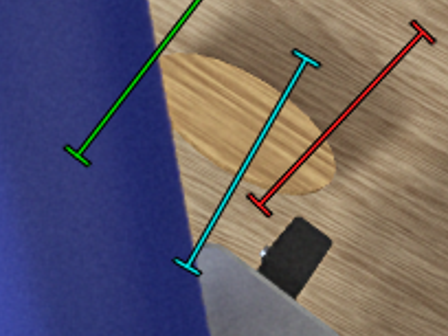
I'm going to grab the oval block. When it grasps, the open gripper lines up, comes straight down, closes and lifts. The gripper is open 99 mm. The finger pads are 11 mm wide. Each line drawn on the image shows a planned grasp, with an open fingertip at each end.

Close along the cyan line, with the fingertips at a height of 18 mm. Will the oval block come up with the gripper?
Yes
